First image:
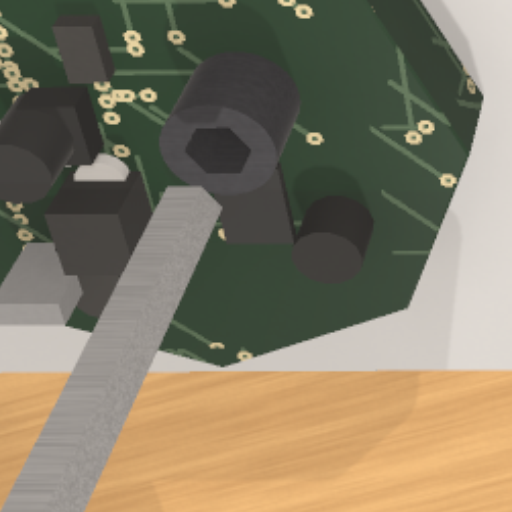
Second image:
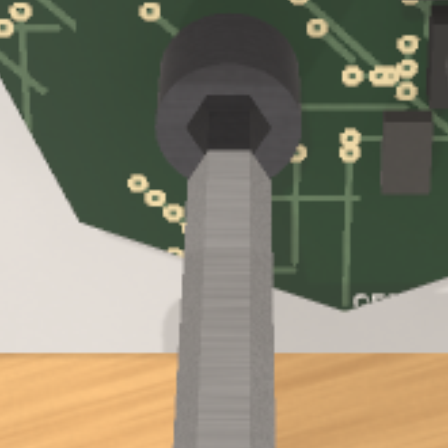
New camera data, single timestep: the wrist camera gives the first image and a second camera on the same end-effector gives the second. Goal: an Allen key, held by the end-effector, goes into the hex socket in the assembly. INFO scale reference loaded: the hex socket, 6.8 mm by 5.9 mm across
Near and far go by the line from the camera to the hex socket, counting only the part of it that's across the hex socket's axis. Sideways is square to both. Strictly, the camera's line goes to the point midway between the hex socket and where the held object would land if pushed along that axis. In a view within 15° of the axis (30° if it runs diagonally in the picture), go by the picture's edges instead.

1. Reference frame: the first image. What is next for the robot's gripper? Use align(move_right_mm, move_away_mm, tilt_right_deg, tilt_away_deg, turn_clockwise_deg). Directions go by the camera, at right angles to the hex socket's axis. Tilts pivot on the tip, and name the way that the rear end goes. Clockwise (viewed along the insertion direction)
align(0.1, -0.1, 0, 0, 0)
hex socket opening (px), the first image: (218, 151)
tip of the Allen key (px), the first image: (191, 205)
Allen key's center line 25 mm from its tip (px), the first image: (80, 433)
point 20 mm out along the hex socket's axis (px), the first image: (141, 308)
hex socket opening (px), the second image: (228, 127)
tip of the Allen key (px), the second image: (229, 178)
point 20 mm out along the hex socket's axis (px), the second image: (225, 278)
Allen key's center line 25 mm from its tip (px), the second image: (225, 395)
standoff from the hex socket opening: 0.7 cm
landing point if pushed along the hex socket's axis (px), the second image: (230, 126)
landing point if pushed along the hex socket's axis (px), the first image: (217, 151)
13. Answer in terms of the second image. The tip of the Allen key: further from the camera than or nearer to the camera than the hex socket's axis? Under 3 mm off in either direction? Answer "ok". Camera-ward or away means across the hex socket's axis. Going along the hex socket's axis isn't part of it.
ok
